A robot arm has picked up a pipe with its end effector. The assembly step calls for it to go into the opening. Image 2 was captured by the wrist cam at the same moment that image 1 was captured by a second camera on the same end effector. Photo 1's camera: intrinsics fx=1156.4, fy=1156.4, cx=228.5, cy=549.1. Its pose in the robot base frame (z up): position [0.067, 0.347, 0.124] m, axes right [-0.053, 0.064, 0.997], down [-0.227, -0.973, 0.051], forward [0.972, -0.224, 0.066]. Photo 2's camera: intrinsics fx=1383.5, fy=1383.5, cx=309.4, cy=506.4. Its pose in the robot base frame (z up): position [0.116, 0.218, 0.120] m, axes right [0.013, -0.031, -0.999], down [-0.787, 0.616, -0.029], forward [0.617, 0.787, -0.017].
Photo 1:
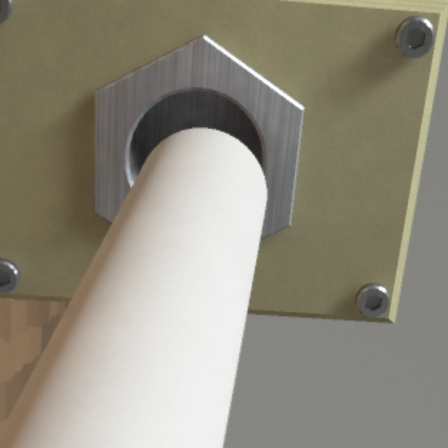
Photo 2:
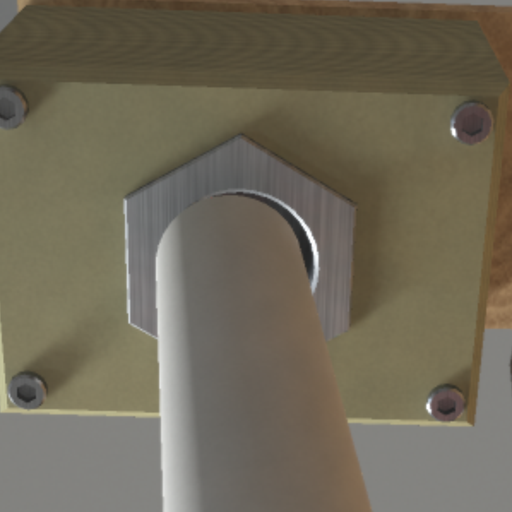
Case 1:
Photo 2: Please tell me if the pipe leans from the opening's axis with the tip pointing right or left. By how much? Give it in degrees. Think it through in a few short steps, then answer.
Tip at (229, 265)
50 mm back along its center line: (252, 421)
If it were straight, that would be at (208, 411)
The difference has a component of 45.4 px right
At about 8.3 px/mm, that's 45.4 / 8.3 = 5.5 mm
Its rear end leans asin(5.5 / 50) = 6° that way, so its tip points left
Answer: 6° left

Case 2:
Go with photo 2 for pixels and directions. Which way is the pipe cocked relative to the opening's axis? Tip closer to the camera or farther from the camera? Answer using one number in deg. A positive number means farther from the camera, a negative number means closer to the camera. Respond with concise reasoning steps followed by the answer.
Tip at (229, 265)
50 mm back along its center line: (252, 421)
If it were straight, that would be at (208, 411)
The difference has a component of 4.6 px farther from the camera
At about 7.42 px/mm, that's 4.6 / 7.42 = 0.6 mm
Its rear end leans asin(0.6 / 50) = 1° that way, so its tip points closer to the camera
Answer: -1

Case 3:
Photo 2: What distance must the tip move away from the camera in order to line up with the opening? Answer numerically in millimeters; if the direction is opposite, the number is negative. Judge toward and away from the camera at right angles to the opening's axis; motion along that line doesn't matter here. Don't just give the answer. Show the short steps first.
Photo 2: tip at (229, 265), opening at (239, 266)
Photo 1: tip at (202, 194), opening at (196, 161)
Let g be the gap along the axis, d the offset away from photo 2's camera, and s the offset to the right in photo 2
s ≈ -1.6 mm
In photo 2 it looks 0.1 mm out along the axis: 0.35 g + 0.94 d + 0.01 s = 0.1
In photo 1 it looks 5.4 mm out along the axis: 0.28 g - 0.94 d - 0.18 s = 5.4
Solving: g = 8.3 mm, d = -3.0 mm
Answer: 3.0
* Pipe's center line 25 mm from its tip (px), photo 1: (186, 241)
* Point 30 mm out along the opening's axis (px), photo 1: (196, 219)
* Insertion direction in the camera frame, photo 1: [-0.03, -0.57, 0.82]
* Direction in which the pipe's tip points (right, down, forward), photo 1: [0.08, -0.54, 0.84]
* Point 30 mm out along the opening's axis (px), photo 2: (230, 342)
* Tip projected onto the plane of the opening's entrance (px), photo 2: (231, 247)
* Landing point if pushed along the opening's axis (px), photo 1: (202, 179)

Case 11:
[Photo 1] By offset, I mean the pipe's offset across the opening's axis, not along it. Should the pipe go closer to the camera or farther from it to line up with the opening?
Closer

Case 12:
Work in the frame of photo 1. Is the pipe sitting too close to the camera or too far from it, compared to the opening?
Too far

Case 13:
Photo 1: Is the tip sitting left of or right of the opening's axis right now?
Right

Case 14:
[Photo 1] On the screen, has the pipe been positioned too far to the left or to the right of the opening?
It has been positioned too far to the right.

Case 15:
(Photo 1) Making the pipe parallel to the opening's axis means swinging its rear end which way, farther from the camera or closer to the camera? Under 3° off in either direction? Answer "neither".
neither

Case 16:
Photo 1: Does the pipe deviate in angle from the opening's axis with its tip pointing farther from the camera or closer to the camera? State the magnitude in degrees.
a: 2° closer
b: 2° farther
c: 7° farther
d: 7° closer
b
